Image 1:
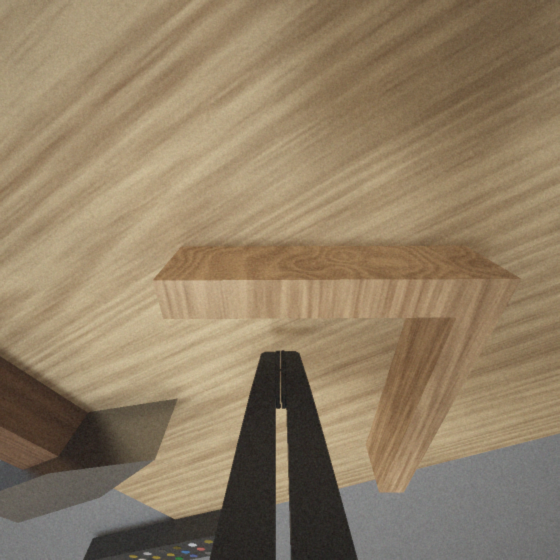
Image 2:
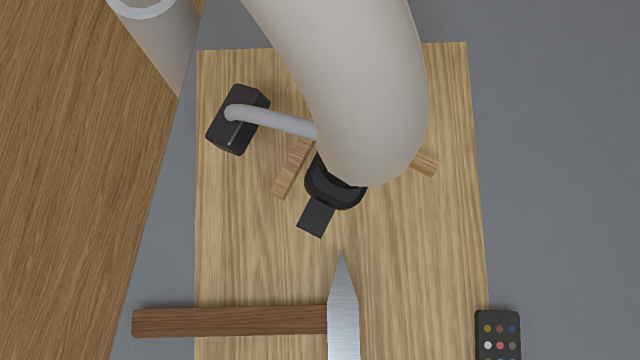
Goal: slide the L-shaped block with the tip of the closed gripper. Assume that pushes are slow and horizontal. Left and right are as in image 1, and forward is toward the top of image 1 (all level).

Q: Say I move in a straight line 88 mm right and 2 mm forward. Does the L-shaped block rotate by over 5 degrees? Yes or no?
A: No

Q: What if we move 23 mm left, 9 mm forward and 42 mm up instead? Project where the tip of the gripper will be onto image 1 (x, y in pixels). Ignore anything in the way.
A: [194, 453]

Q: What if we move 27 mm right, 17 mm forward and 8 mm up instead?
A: [353, 338]

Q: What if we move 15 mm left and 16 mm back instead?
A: [248, 382]

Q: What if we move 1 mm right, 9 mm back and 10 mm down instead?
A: [282, 354]

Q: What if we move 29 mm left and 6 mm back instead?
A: [214, 367]
